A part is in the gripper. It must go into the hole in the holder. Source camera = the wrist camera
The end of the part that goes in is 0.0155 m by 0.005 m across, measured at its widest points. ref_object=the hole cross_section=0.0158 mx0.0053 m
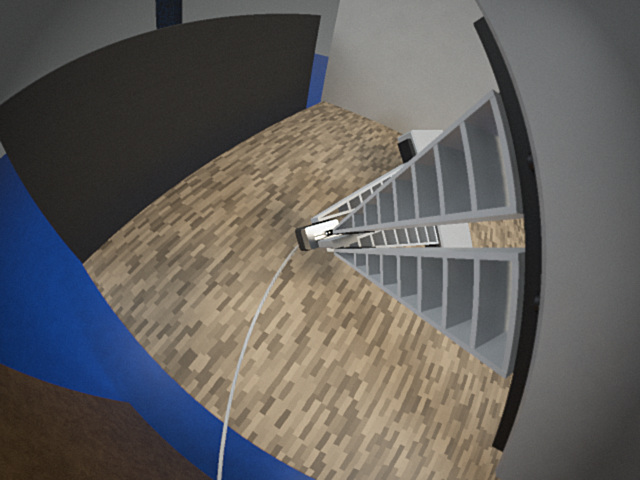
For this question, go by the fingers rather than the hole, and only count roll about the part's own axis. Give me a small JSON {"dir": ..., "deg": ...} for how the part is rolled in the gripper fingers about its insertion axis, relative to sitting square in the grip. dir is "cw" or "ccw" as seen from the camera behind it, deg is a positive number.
{"dir": "ccw", "deg": 13}
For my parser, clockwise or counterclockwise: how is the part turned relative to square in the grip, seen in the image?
counterclockwise
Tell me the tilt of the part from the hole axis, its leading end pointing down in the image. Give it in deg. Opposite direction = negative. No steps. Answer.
0
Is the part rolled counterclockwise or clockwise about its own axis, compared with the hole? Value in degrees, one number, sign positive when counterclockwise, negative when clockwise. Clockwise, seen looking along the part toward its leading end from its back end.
-1
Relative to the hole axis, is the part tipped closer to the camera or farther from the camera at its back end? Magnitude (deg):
0°
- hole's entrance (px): [324, 234]
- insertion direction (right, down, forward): [-0.38, 0.01, 0.93]
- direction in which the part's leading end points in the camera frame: [-0.37, 0.01, 0.93]
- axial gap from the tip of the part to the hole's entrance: 7.2 mm
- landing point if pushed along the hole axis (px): [324, 241]
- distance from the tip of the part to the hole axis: 5.4 mm
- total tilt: 0°
